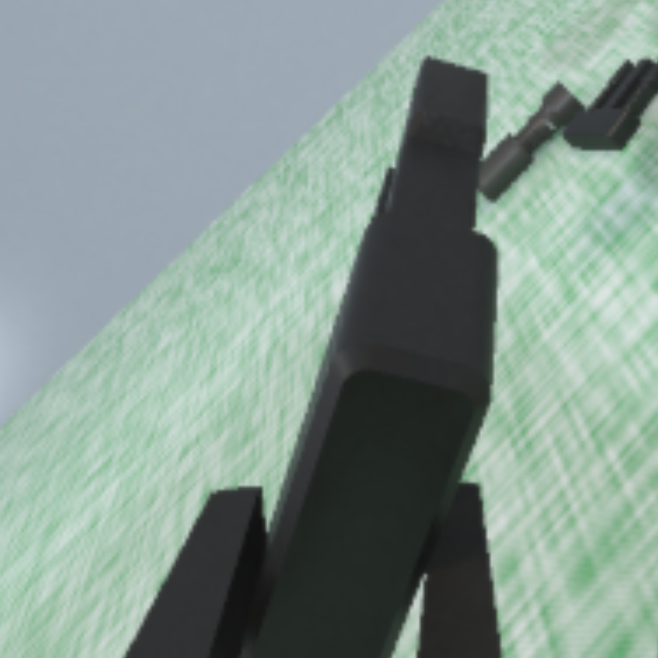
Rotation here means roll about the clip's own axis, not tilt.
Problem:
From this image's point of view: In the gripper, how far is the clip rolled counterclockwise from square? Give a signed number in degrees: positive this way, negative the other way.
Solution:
-17.8
